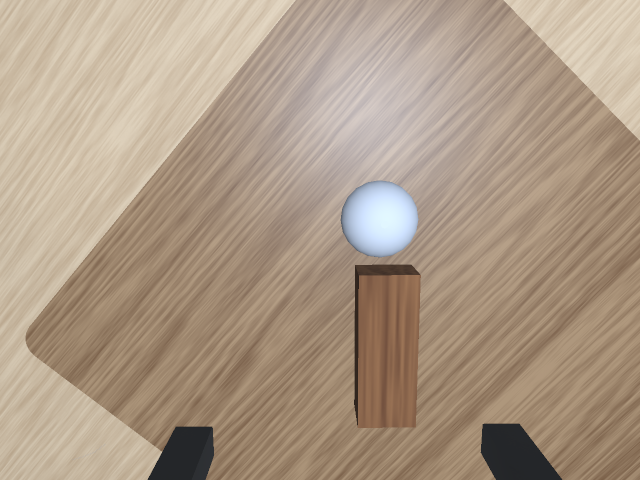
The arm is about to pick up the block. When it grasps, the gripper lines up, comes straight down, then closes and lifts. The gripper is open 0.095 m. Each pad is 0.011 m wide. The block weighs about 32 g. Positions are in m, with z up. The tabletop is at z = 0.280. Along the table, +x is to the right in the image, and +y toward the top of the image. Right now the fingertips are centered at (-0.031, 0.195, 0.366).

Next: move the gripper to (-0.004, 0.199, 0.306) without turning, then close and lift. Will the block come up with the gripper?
No.
